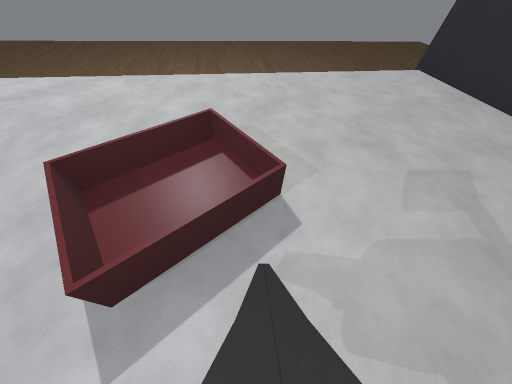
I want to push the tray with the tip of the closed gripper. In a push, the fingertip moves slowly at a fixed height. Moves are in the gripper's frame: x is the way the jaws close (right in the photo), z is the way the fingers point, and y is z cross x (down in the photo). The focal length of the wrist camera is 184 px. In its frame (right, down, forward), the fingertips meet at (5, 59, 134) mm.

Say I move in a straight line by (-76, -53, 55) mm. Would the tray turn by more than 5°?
No

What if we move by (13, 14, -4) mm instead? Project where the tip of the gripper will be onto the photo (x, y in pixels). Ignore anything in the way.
(281, 293)

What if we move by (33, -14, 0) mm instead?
(309, 254)

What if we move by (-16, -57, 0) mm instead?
(242, 194)

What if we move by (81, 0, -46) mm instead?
(434, 324)

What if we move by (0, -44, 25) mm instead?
(262, 206)
